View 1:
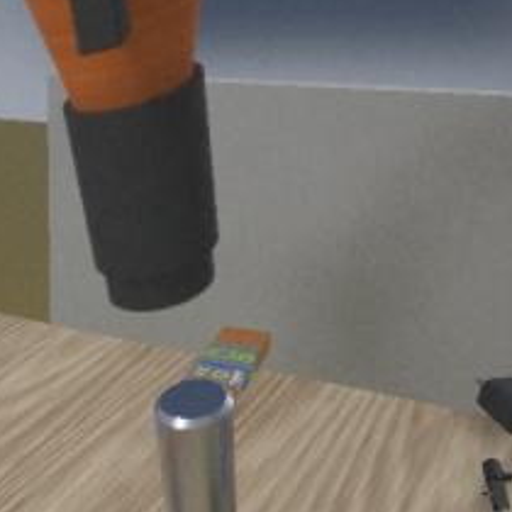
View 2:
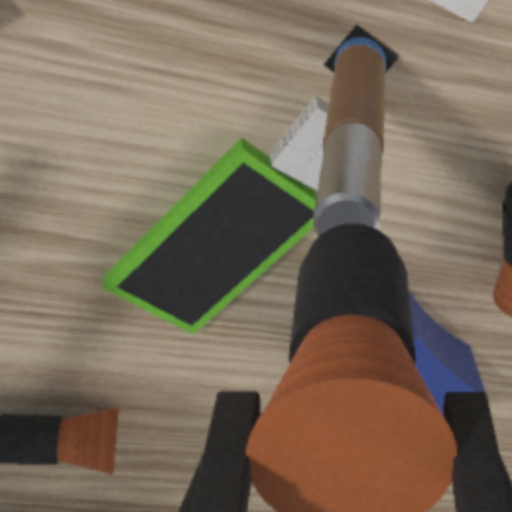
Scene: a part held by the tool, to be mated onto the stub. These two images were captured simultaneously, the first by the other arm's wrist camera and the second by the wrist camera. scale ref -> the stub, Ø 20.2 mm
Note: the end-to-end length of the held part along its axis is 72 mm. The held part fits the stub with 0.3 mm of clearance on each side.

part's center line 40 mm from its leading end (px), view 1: (132, 93)
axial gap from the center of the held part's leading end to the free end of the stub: 29.7 mm
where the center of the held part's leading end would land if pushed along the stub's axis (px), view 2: (356, 208)
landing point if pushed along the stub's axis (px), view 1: (171, 392)
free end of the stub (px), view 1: (192, 398)
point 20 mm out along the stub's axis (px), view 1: (187, 328)
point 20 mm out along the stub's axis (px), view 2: (343, 262)

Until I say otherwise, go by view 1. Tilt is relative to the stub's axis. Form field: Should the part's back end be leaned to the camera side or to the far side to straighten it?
The back end should be leaned 3° to the camera side.

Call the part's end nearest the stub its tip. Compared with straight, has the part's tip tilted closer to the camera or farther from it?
Closer to the camera.
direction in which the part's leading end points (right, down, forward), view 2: [-0.01, -0.51, 0.86]
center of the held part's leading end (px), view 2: (352, 264)
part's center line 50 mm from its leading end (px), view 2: (352, 385)
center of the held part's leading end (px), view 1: (160, 285)

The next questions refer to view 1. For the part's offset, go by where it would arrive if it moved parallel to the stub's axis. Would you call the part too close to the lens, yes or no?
No

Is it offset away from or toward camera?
Away
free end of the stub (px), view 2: (346, 225)
